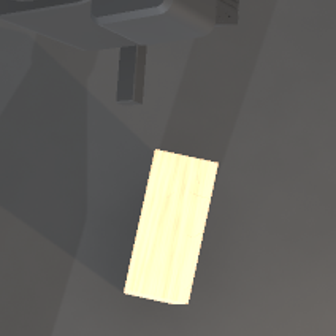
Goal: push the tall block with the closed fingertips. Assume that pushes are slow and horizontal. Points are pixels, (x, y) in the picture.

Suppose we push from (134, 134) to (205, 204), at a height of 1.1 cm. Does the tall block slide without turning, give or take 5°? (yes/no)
no
